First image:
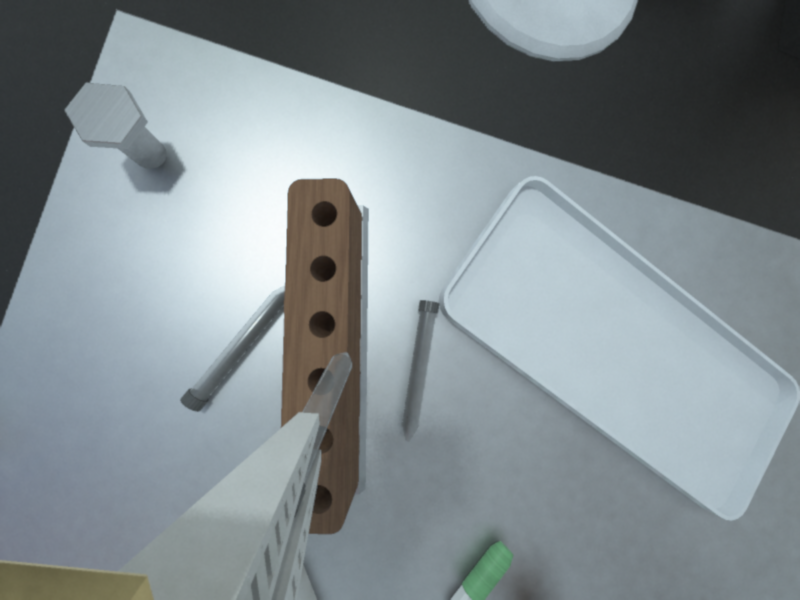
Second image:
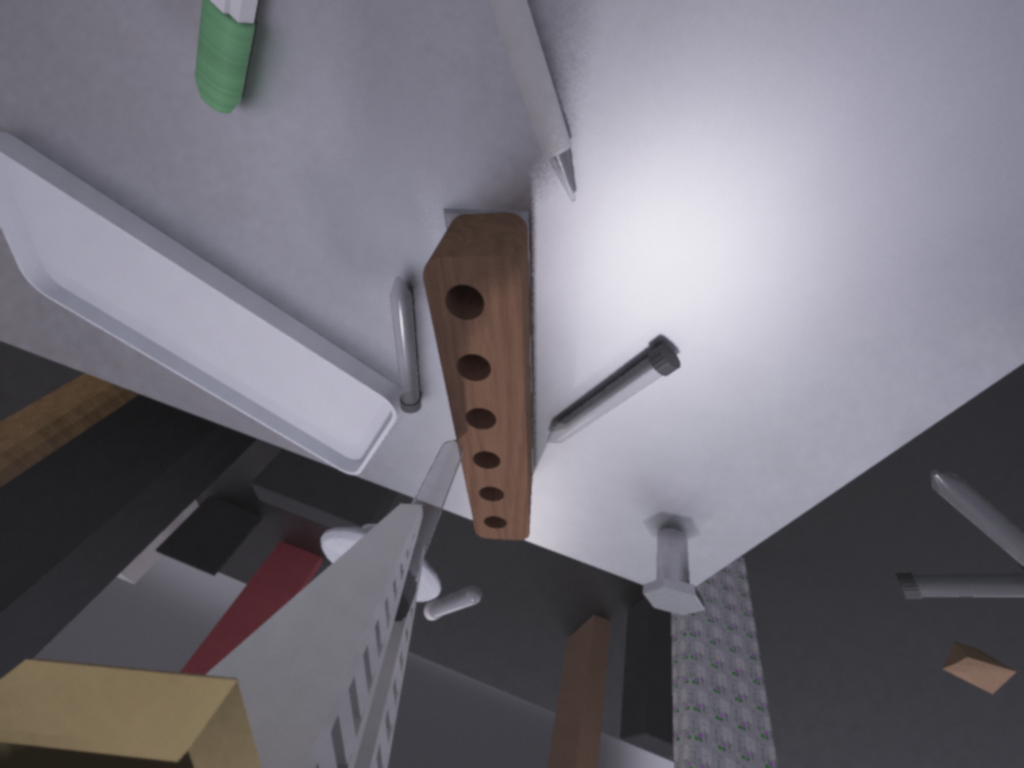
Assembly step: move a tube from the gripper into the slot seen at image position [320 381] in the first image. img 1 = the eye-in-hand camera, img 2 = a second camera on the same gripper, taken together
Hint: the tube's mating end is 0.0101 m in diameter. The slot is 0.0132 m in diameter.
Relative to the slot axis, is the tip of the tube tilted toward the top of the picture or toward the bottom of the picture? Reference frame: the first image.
Up
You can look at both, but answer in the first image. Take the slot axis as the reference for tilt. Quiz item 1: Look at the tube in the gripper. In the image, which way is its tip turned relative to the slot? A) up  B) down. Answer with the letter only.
A
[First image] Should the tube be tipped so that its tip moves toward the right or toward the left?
Its tip should move toward the left.
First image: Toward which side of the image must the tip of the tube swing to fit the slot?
Left
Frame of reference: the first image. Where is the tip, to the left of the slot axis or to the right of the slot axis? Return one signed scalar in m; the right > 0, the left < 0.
0.012
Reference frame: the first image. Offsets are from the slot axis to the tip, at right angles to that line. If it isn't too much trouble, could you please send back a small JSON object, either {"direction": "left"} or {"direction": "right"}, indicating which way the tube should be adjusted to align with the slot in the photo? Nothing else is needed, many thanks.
{"direction": "left"}
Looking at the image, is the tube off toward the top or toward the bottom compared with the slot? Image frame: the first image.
It's off toward the top of the image.
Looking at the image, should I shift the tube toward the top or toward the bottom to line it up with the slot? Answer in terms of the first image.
Shift it toward the bottom of the image.
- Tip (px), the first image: (345, 354)
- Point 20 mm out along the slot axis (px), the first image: (308, 388)
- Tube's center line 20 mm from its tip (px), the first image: (335, 376)
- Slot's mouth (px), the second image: (480, 419)
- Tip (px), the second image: (456, 441)
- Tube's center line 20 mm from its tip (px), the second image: (445, 464)
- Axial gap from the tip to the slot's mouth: 0.002 m
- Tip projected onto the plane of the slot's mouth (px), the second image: (456, 438)
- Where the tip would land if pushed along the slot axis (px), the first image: (346, 354)
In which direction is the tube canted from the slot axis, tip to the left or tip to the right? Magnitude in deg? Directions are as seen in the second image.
4.3° right
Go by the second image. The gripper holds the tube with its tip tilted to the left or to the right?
The tip is tilted to the right.
